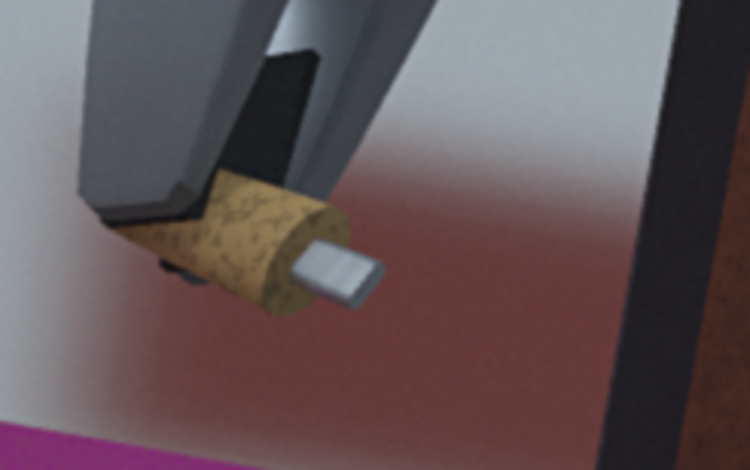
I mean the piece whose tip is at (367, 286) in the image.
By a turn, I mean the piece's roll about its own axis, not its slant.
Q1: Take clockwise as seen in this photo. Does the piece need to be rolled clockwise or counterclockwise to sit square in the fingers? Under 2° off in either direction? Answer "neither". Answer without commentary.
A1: counterclockwise
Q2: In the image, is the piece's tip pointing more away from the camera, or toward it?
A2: toward
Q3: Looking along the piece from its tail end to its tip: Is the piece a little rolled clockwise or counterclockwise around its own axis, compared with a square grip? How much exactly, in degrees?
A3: 10.7° counterclockwise
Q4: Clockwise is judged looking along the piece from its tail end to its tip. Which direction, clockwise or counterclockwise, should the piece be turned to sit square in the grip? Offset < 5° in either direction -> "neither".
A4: clockwise
